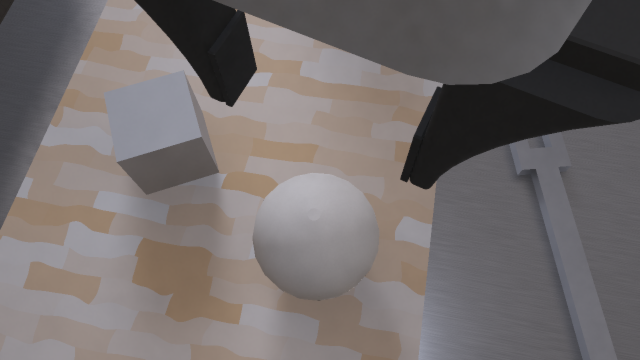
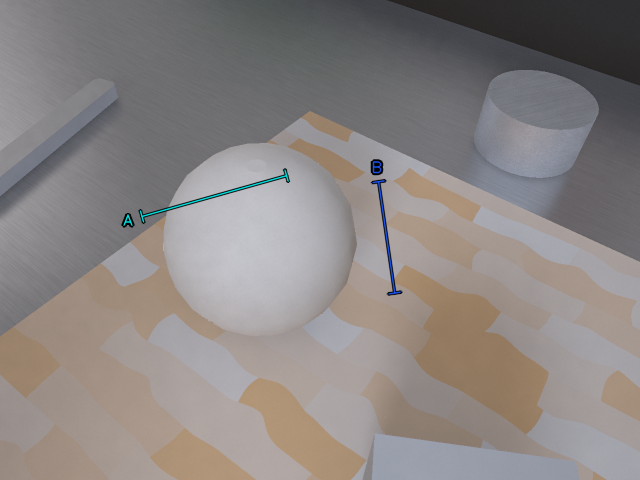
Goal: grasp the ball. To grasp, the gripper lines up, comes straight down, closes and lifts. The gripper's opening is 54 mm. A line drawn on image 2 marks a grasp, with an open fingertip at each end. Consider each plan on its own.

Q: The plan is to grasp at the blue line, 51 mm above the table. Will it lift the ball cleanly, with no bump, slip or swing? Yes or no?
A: No

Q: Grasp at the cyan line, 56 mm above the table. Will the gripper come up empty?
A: Yes.
